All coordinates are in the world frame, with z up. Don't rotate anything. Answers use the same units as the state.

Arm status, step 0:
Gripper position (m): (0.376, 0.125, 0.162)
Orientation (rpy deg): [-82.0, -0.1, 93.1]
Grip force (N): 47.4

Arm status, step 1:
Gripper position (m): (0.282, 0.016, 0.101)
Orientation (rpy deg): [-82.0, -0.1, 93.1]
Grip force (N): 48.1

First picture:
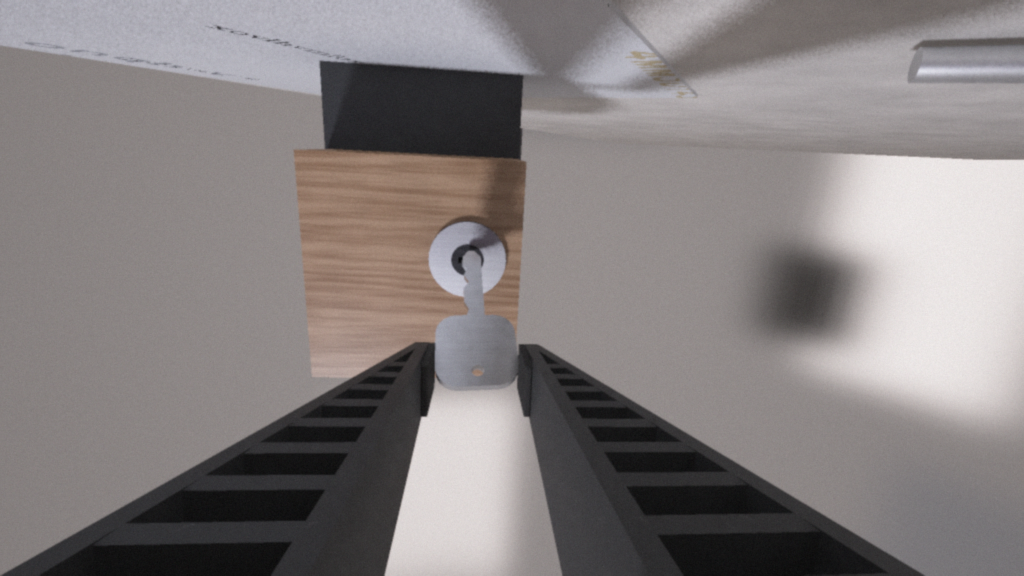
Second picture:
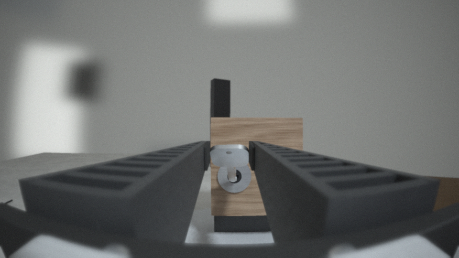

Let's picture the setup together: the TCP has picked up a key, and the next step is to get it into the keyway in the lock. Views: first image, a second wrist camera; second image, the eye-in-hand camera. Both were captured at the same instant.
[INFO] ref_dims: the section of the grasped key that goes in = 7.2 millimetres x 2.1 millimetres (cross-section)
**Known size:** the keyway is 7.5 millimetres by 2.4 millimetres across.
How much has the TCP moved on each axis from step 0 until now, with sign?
(-0.094, -0.109, -0.061)
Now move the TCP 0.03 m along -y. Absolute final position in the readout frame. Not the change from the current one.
(0.282, -0.014, 0.101)
